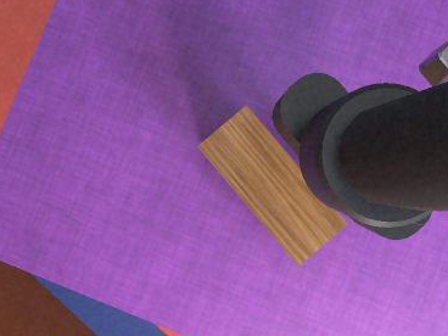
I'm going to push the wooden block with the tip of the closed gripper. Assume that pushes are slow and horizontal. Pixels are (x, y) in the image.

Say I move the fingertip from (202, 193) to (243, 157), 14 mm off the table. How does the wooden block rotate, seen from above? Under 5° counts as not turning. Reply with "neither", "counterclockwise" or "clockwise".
clockwise
